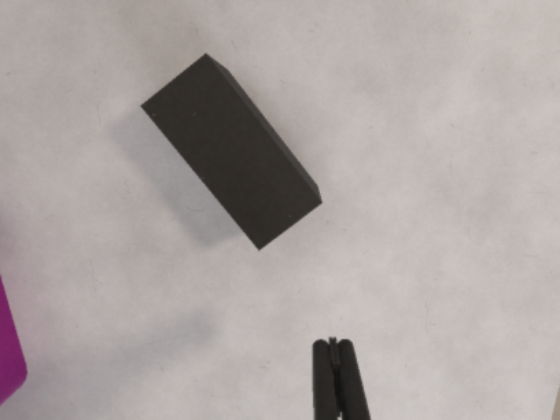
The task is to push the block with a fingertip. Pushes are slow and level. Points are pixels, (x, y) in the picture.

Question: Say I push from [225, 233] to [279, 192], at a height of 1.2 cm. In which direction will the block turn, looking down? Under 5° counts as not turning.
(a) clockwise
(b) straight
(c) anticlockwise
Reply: c
